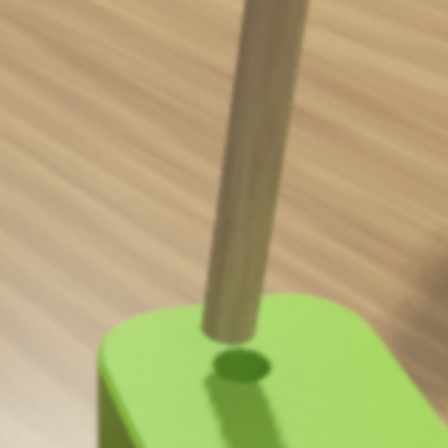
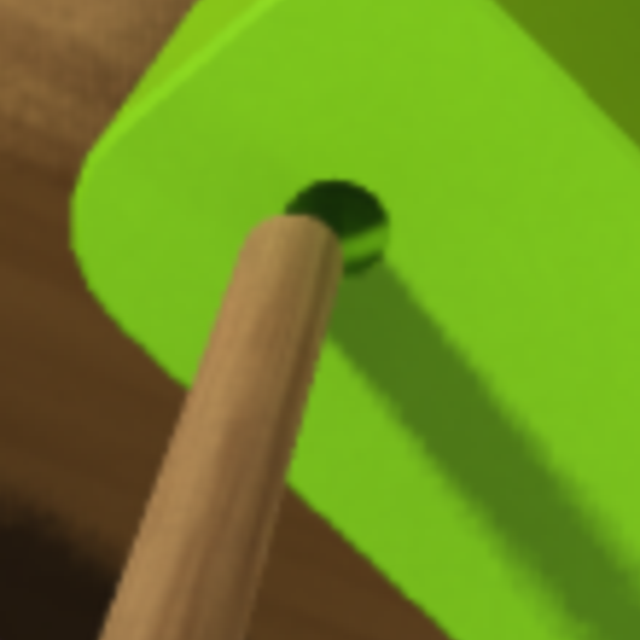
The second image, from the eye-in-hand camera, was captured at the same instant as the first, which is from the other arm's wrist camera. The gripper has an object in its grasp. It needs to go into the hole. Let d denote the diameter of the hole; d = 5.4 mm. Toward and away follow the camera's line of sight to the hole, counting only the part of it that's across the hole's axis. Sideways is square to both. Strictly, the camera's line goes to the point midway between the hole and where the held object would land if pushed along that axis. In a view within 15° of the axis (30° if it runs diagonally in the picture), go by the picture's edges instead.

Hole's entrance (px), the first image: (242, 365)
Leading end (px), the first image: (228, 329)
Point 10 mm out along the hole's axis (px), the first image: (248, 272)
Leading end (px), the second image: (291, 260)
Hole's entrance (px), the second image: (337, 230)
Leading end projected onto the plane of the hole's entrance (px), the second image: (306, 230)
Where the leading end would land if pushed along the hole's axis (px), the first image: (226, 360)
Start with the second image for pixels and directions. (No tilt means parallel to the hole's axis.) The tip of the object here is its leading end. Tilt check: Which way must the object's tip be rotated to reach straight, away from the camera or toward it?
The tip must be rotated 2° toward the camera.
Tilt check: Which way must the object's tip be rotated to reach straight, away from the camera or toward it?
The tip must be rotated 2° toward the camera.
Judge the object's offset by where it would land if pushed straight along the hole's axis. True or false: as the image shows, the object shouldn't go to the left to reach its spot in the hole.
True
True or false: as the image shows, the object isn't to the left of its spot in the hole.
False
